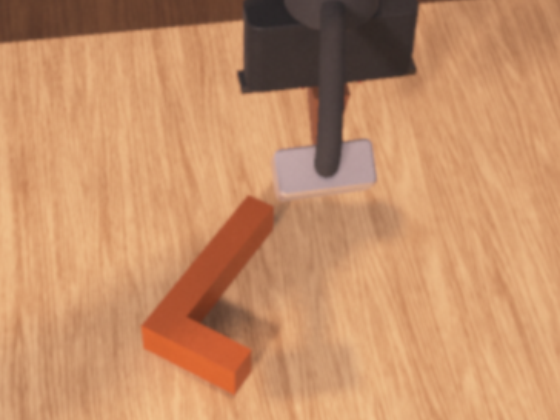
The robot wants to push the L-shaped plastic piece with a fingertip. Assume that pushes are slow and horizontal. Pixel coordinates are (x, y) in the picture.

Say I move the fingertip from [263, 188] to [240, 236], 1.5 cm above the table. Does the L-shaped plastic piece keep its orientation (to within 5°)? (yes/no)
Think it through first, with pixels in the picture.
In the picture, it goes mostly down.
The center of mass is at [210, 296].
The push's line passes through the center of mass.
Pushing down, through the center of mass, slides it with almost no turn.
Answer: yes
